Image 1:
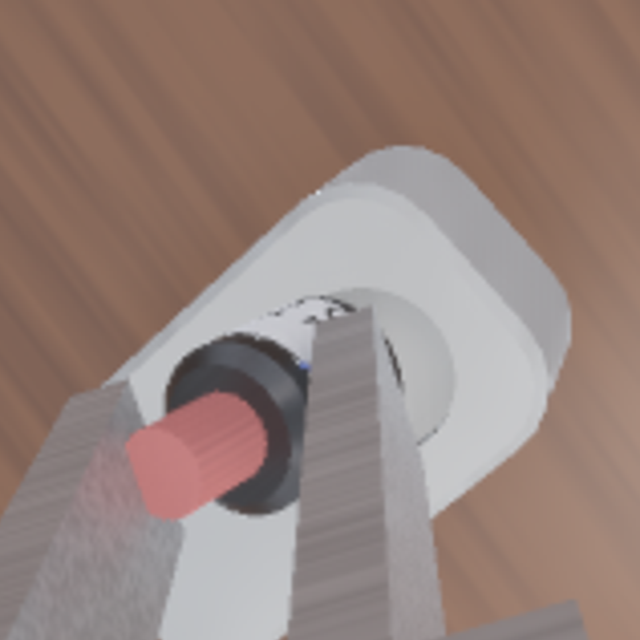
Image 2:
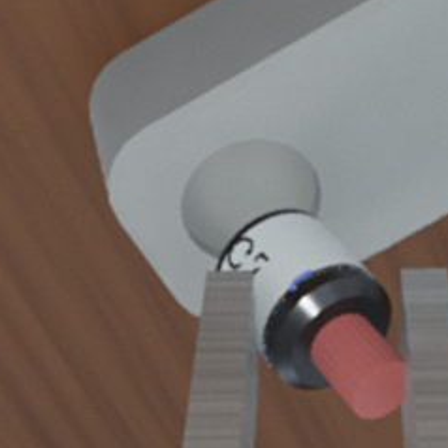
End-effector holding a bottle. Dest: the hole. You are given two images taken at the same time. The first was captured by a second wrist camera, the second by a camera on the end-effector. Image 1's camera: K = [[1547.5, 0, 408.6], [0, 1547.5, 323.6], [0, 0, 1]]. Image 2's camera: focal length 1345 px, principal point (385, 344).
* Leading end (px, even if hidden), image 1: (337, 372)
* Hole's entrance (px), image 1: (366, 374)
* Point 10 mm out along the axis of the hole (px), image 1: (348, 399)
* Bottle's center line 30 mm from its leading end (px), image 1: (192, 456)
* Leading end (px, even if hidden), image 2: (266, 258)
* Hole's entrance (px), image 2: (252, 203)
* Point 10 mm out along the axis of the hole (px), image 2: (264, 235)
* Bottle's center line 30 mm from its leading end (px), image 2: (363, 368)
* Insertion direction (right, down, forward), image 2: [-0.27, -0.57, 0.77]
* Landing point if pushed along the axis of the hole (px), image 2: (253, 223)
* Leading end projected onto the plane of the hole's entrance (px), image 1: (358, 347)
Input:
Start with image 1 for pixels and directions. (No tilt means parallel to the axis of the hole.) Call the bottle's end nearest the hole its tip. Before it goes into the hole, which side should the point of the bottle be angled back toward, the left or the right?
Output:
It should be angled back toward the left.
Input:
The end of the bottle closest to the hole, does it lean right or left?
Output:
It leans right.
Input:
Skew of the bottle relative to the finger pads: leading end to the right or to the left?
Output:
Right
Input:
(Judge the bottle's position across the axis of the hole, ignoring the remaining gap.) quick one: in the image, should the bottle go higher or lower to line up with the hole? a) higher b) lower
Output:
b
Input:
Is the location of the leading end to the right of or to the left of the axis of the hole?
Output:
Left
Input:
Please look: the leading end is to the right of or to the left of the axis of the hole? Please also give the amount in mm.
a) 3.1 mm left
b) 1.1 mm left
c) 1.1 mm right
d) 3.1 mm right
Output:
b
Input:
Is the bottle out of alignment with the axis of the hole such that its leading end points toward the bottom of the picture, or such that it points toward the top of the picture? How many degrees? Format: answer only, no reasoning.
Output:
Up, 1°
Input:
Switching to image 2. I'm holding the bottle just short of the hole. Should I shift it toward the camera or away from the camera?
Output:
I should shift it toward the camera.
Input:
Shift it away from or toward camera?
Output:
Toward
